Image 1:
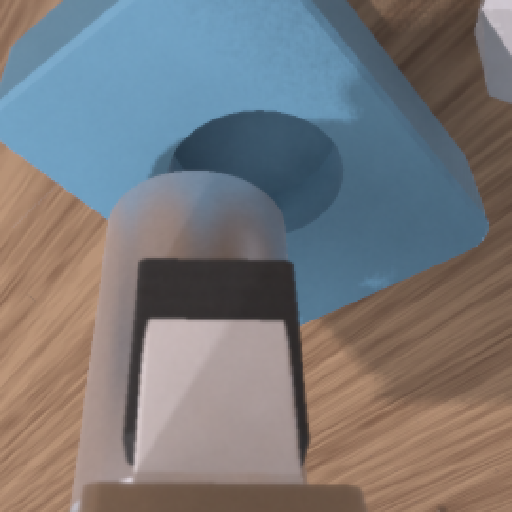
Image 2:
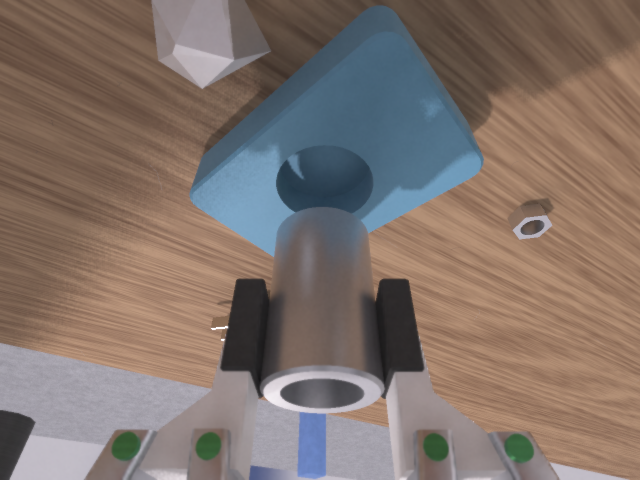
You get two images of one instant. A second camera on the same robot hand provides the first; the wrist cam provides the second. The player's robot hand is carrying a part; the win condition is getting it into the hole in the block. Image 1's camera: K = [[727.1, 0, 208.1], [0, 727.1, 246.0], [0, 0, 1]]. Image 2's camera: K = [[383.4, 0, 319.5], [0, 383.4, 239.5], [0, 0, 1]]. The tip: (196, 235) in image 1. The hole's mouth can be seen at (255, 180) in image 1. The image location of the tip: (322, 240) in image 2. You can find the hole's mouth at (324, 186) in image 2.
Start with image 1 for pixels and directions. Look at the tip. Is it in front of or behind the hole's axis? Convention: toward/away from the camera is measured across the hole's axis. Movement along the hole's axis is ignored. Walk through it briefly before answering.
Image 1: tip at (196, 235), hole at (255, 180)
Image 2: tip at (322, 240), hole at (324, 186)
Let g be the gap along the axis, d the offset away from image 1's camera, and s the offset to the right in image 1
s ≈ -9.9 mm
In image 1 it looks 8.3 mm out along the axis: 0.69 g + 0.72 d + 0.04 s = 8.3
In image 2 it looks -0.8 mm across the axis (right is positive): 1.0 d - 0.04 s = -0.8
Solving: g = 13.9 mm, d = -1.2 mm
Answer: in front
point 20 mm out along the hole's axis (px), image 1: (259, 268)
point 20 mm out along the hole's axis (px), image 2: (324, 233)
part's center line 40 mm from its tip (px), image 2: (322, 364)
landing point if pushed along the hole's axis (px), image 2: (322, 209)
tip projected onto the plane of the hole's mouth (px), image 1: (197, 176)
